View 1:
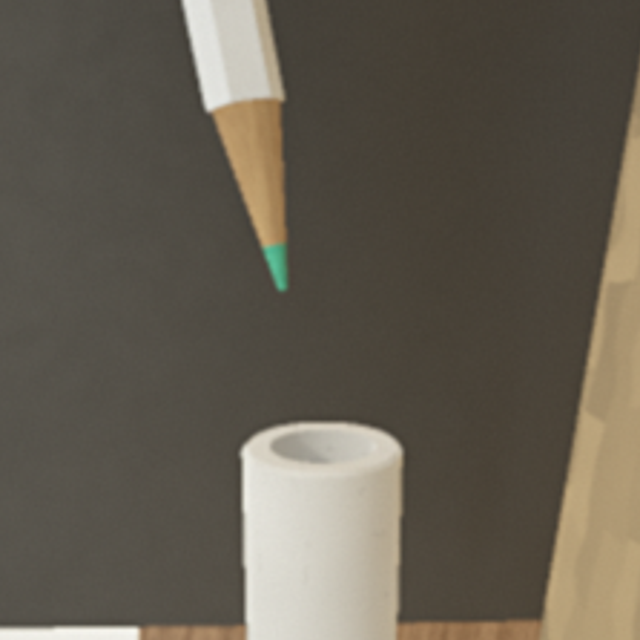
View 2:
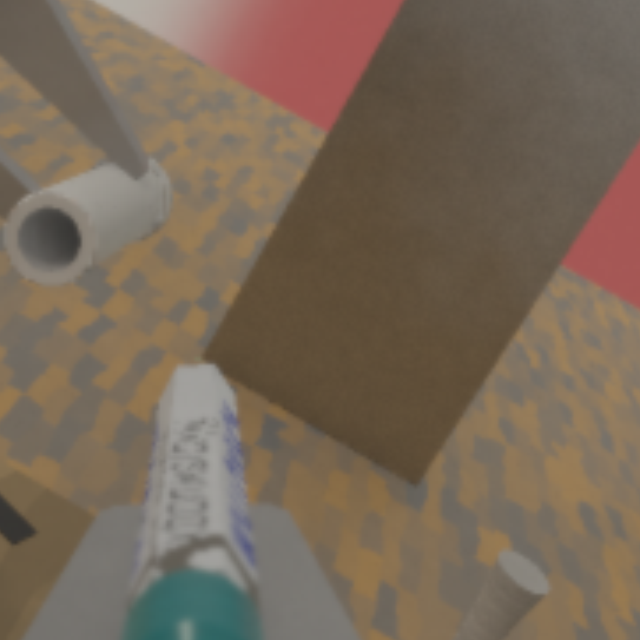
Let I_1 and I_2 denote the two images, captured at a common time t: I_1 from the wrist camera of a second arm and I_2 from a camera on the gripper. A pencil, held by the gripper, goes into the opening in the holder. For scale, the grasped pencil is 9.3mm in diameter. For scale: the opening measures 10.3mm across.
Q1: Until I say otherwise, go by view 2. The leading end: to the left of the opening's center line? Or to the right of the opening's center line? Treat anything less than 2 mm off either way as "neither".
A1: right

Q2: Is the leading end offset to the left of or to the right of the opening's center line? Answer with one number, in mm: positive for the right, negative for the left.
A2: 25.8
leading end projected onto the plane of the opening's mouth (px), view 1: (284, 370)
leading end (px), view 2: (198, 360)
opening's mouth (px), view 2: (49, 239)
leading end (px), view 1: (283, 289)
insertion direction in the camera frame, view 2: [0.14, -0.07, 0.99]
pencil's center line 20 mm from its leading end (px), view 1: (249, 122)
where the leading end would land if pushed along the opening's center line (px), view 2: (211, 340)
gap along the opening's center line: 10.4 mm

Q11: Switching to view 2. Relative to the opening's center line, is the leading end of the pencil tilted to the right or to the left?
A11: left
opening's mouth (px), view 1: (322, 445)
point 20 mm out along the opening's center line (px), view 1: (323, 234)

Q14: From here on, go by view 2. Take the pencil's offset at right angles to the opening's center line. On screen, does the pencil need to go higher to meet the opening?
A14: Yes

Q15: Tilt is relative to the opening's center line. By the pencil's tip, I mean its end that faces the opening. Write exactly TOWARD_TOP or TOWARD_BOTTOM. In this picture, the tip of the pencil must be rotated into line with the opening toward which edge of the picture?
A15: TOWARD_TOP

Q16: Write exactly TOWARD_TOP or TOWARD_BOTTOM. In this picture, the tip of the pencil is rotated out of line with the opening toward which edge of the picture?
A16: TOWARD_BOTTOM

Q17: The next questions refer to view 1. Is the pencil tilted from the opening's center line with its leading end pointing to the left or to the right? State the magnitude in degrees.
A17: 11° right

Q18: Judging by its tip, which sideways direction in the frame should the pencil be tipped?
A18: Left

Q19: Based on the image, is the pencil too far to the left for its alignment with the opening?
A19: Yes

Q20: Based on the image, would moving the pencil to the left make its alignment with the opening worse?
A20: Yes

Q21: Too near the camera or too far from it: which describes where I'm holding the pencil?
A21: Too far from it.

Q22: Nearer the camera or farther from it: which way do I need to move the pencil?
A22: Nearer the camera.
